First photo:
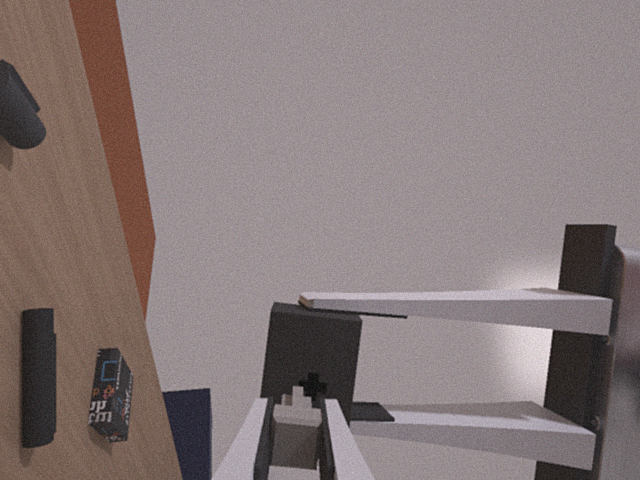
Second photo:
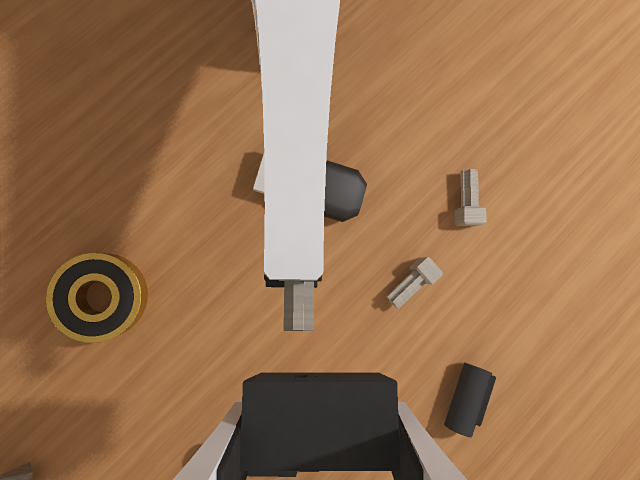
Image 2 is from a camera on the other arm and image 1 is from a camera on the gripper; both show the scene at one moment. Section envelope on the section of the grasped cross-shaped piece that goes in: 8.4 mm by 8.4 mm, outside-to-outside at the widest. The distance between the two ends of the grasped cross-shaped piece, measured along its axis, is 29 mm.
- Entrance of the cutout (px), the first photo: x=312, y=387
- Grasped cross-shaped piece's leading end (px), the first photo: x=296, y=400
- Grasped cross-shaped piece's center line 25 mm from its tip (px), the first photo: x=295, y=437
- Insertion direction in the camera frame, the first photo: [-0.04, -0.01, 1.00]
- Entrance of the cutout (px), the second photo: x=299, y=376
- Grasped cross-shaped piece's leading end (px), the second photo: x=298, y=330
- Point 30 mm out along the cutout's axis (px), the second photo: x=301, y=263
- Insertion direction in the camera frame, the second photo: [0.00, 0.97, -0.23]
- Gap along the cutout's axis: 12 mm
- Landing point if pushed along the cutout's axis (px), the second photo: x=298, y=375
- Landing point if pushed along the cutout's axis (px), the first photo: x=296, y=387
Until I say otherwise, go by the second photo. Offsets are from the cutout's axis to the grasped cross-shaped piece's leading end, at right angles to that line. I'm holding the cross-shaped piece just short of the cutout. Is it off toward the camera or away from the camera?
It's off away from the camera.
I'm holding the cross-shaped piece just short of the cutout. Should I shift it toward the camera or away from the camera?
I should shift it toward the camera.
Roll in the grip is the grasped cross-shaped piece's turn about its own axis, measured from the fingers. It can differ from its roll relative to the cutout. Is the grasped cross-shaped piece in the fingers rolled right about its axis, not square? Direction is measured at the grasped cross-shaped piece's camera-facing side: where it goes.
No
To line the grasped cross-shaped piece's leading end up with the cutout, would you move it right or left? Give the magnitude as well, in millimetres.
0 mm
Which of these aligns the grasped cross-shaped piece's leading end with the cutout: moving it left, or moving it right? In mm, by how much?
0 mm
